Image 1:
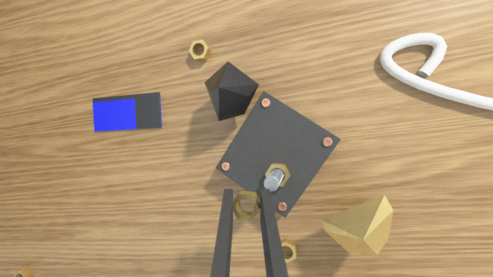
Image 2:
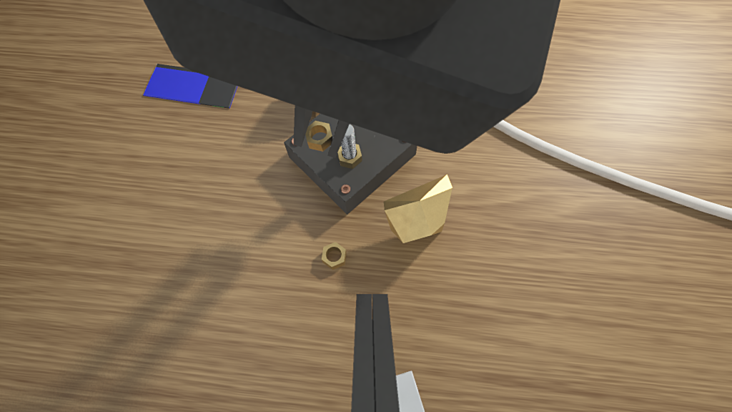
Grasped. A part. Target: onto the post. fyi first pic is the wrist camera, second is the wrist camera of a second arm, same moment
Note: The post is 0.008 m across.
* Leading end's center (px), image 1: (248, 203)
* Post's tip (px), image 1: (271, 183)
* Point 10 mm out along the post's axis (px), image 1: (268, 188)
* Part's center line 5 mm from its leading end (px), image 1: (245, 206)
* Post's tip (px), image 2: (346, 129)
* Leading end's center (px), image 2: (320, 139)
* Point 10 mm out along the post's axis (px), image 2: (345, 119)
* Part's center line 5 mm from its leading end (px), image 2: (318, 134)
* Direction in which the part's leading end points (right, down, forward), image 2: [0.06, 0.40, 0.92]
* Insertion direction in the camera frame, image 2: [0.03, 0.39, 0.92]
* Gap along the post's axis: 2.4 mm
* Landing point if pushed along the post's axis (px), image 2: (320, 142)
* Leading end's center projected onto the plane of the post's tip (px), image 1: (249, 202)
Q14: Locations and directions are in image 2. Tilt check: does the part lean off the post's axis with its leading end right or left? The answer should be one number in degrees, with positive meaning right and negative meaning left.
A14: +2
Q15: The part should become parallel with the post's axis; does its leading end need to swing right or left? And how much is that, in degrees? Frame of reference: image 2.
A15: Left, 2°
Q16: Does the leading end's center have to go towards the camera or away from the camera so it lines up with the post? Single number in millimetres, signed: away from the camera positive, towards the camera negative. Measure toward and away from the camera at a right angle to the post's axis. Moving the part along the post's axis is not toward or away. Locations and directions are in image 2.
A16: +5.0
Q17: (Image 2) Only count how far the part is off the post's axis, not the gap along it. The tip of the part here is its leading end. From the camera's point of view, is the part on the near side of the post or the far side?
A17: The near side.
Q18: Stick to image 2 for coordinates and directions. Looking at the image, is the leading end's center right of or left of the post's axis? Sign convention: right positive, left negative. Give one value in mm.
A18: -14.4
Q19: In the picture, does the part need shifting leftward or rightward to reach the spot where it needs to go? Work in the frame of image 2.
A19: It needs shifting rightward.
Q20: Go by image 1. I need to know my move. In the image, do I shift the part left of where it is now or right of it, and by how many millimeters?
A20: Right of it, 11.3 mm
